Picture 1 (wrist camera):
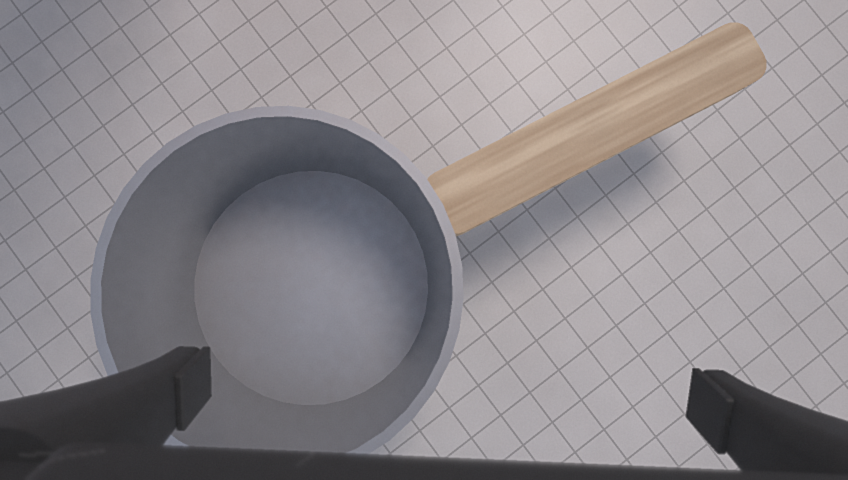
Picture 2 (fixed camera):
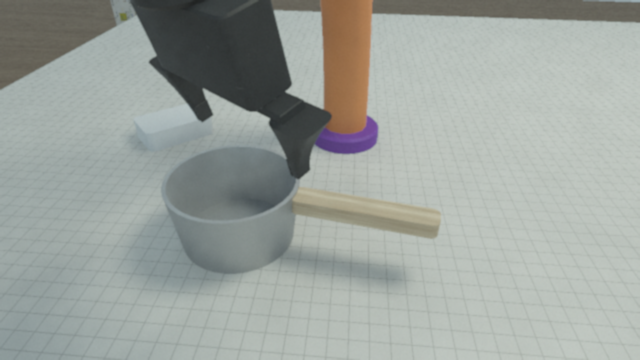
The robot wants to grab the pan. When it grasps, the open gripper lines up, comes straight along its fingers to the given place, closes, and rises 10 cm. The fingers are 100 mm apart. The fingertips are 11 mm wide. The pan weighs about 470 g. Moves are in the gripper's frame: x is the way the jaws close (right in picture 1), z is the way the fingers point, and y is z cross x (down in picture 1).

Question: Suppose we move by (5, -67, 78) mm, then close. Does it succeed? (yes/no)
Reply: no

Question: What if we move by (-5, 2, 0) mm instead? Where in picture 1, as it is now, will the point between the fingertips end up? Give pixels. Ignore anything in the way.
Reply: (424, 390)

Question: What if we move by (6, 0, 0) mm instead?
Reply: (476, 383)

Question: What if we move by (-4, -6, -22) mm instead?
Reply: (436, 402)
